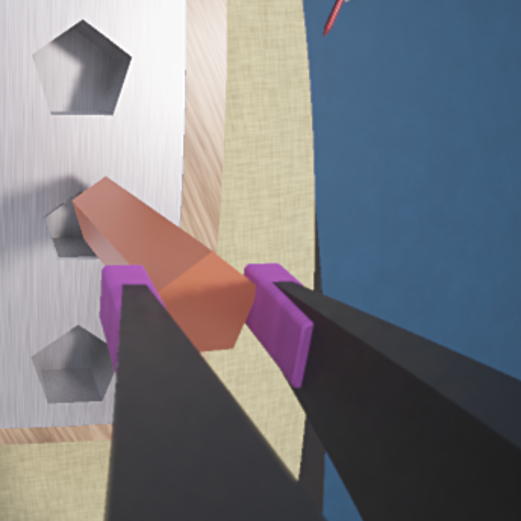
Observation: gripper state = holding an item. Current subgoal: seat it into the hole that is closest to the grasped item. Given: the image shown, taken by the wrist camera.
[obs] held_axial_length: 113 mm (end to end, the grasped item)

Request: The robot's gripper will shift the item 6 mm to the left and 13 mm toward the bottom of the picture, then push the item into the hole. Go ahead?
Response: No. Swing the item's rear end 2 degrees to the left, pivoting on its leading end. Then make that move, and slide it straight in.
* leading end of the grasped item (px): (104, 210)
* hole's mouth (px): (80, 228)
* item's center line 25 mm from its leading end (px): (119, 224)
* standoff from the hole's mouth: 23 mm
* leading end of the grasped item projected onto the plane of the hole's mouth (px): (95, 200)
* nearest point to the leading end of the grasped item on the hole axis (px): (88, 241)
